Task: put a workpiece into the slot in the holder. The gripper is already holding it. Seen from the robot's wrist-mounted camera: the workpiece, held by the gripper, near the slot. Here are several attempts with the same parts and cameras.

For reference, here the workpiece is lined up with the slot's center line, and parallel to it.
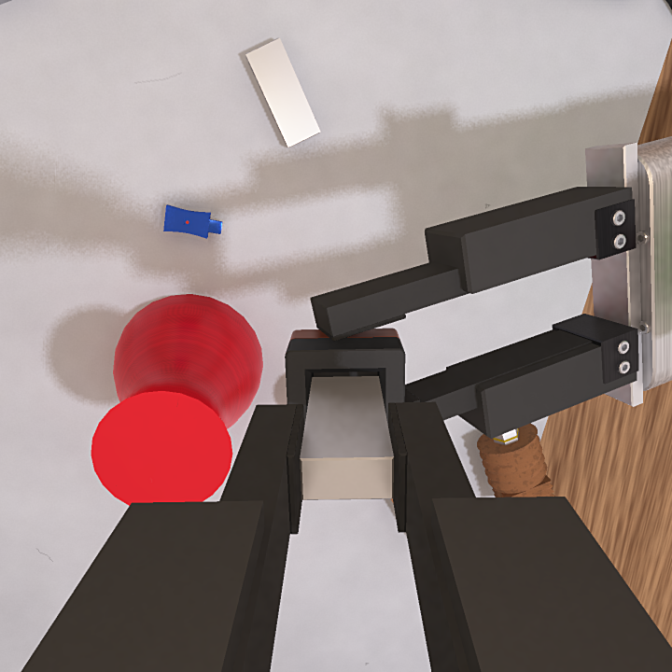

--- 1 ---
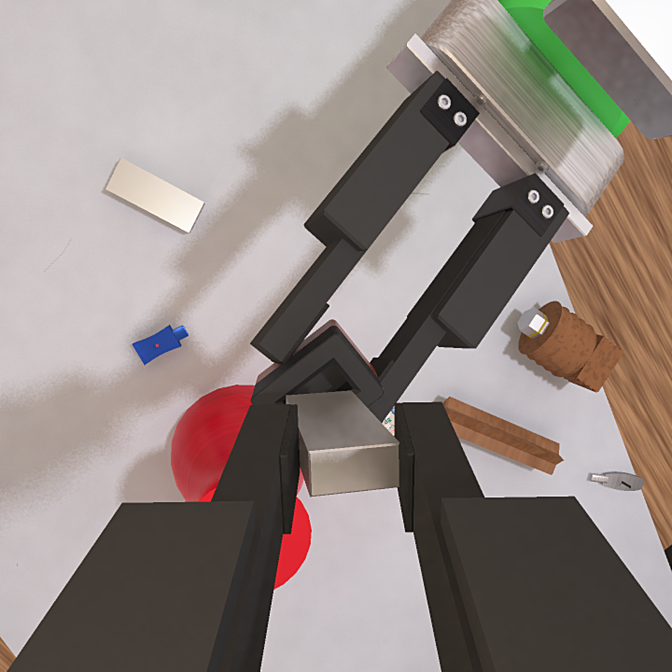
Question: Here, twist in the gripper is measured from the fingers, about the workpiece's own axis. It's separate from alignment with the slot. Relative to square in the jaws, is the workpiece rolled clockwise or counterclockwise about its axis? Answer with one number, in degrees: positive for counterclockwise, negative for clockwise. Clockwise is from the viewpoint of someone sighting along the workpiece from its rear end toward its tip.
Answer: 1
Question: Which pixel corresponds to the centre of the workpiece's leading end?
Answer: (319, 408)

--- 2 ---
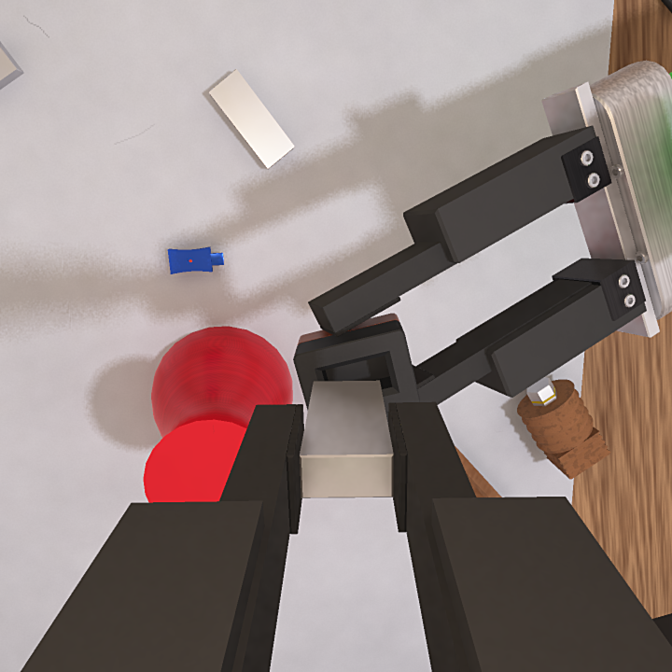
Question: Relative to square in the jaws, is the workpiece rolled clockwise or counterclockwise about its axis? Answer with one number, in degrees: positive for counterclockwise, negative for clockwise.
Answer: 0
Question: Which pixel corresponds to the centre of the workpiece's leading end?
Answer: (346, 396)

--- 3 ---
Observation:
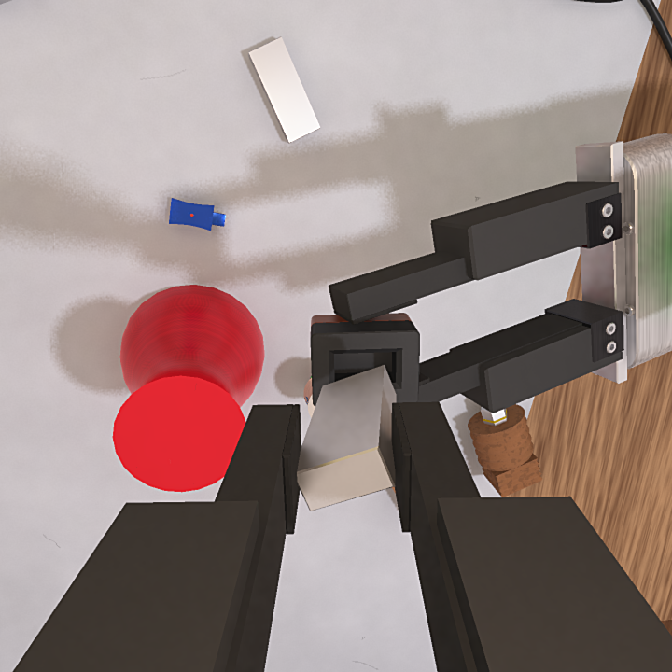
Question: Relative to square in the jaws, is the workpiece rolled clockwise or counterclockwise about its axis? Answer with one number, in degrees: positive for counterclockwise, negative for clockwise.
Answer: 21
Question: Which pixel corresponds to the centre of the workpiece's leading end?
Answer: (359, 389)
